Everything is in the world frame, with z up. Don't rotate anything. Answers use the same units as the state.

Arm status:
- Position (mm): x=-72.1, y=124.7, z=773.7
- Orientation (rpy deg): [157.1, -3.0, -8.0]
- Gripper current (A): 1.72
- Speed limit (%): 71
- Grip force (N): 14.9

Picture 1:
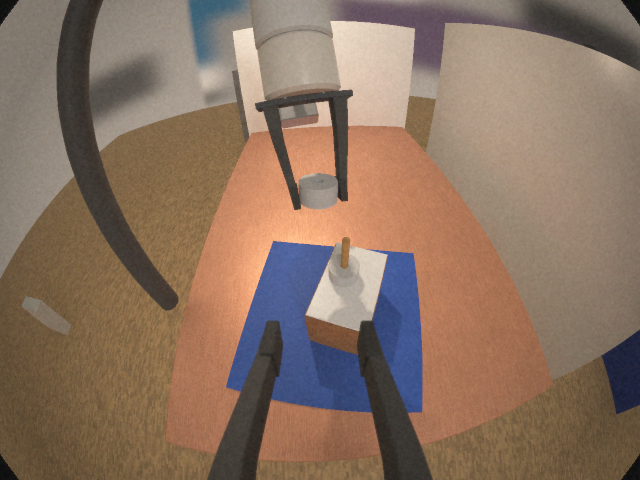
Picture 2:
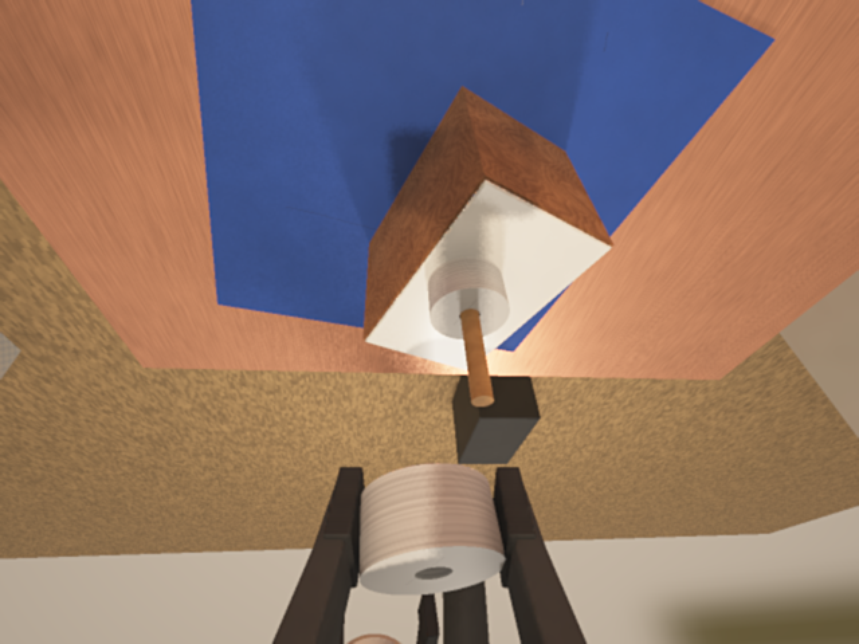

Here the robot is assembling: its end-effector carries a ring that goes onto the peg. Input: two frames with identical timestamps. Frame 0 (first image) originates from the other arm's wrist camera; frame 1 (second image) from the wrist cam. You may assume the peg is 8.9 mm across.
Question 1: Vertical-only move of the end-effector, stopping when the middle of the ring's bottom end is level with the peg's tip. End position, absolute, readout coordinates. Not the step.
x=-72.1, y=124.7, z=732.7
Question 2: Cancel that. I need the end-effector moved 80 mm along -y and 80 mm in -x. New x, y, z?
x=-152.1, y=44.7, z=773.7
